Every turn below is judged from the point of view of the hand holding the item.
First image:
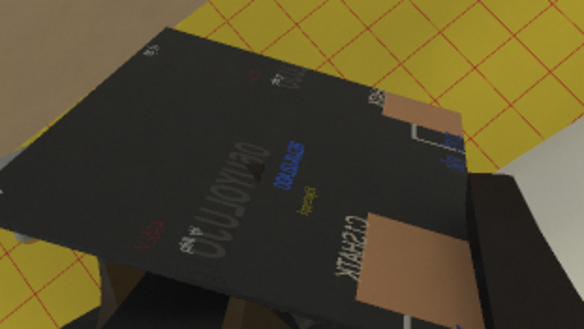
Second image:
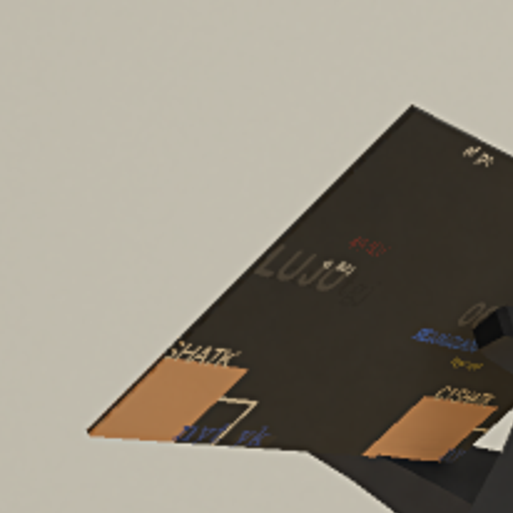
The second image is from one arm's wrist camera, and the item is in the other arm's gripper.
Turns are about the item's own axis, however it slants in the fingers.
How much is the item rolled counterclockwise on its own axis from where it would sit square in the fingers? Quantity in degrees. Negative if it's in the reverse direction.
-13.7
